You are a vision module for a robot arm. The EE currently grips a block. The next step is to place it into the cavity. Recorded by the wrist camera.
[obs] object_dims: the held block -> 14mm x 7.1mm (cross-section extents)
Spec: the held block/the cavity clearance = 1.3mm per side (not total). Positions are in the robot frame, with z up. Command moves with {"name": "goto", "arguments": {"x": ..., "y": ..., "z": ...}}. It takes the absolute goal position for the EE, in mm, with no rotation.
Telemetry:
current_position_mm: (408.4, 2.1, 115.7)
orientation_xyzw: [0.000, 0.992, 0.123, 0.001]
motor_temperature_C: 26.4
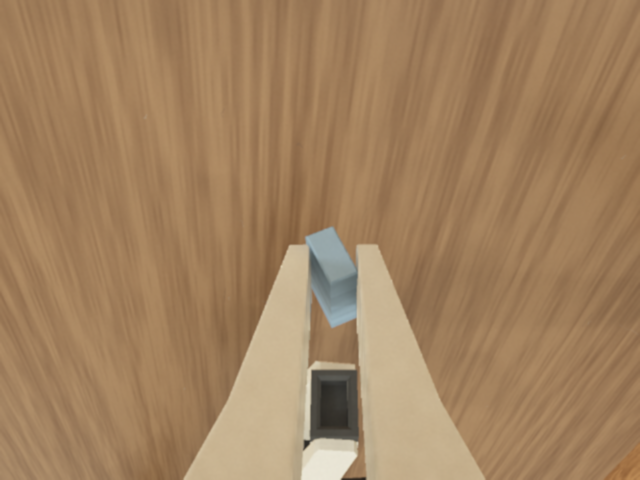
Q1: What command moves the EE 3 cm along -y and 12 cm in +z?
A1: {"name": "goto", "arguments": {"x": 408.4, "y": -27.9, "z": 235.7}}
